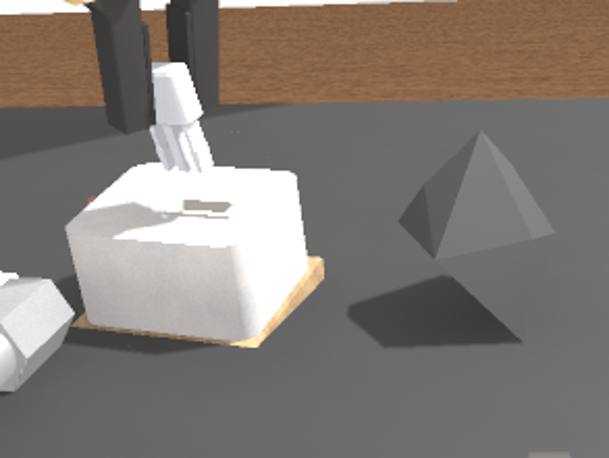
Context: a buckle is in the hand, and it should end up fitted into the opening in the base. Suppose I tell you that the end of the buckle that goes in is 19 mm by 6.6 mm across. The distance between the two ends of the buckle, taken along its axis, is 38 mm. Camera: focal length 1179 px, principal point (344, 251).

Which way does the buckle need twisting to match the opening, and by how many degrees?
Counterclockwise, 12°

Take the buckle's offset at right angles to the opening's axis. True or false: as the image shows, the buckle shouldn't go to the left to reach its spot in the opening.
True

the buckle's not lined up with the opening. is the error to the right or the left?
to the left

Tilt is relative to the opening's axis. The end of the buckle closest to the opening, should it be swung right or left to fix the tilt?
It should be swung left.

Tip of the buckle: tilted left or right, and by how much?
Right by 9°

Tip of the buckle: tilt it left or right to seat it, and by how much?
Left by 9°

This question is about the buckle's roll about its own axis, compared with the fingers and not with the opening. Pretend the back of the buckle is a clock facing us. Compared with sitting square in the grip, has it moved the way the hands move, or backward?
It has moved backward, 17°.
